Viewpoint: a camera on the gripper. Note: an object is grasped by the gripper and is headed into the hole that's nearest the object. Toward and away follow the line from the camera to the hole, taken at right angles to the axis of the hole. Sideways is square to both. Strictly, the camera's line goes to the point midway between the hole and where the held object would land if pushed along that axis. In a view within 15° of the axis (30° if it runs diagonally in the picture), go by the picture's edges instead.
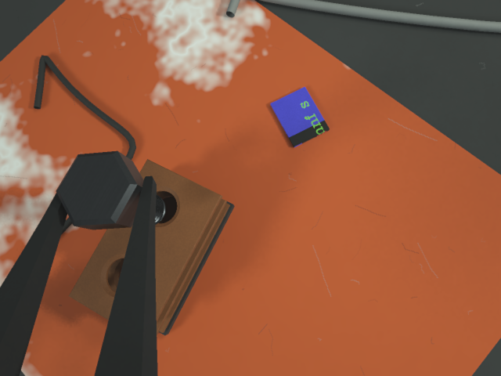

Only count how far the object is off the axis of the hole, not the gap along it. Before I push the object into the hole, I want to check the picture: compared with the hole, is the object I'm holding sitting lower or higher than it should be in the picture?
lower

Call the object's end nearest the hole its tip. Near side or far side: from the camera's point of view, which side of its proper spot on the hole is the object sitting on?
Near side

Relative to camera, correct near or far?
Far
